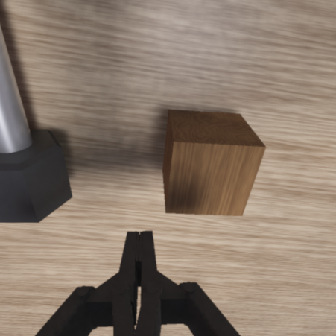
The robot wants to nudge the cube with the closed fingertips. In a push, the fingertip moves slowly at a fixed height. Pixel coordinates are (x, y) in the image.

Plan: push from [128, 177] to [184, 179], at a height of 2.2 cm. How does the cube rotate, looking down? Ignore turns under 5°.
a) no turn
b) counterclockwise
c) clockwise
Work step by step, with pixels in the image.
In the image, it goes mostly right.
The center of mass is at [204, 161].
The push's line passes below the center of mass.
Pushing right, below the center of mass, turns it counterclockwise.
Answer: b
